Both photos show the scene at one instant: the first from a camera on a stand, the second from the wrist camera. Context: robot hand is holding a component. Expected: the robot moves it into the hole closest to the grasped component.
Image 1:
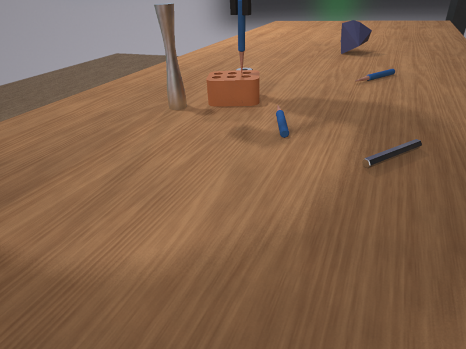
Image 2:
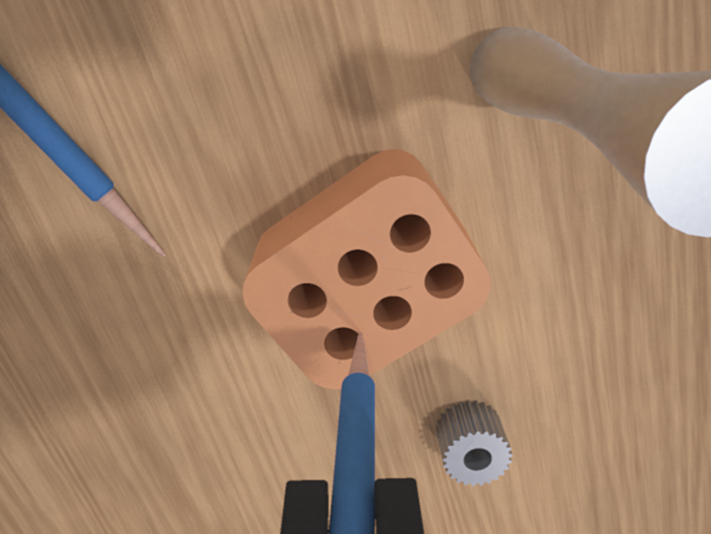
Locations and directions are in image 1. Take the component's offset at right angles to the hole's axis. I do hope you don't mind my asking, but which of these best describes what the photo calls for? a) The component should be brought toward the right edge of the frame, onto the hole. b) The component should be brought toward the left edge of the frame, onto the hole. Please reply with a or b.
a

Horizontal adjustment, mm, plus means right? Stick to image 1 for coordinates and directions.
6.0 mm

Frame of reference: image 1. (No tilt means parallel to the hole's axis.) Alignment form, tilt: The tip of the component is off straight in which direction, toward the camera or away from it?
The tip is off straight by 2° away from the camera.

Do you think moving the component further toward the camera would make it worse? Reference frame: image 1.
No

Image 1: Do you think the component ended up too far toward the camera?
No

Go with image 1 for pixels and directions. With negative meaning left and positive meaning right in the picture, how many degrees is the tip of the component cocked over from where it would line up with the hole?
-2°
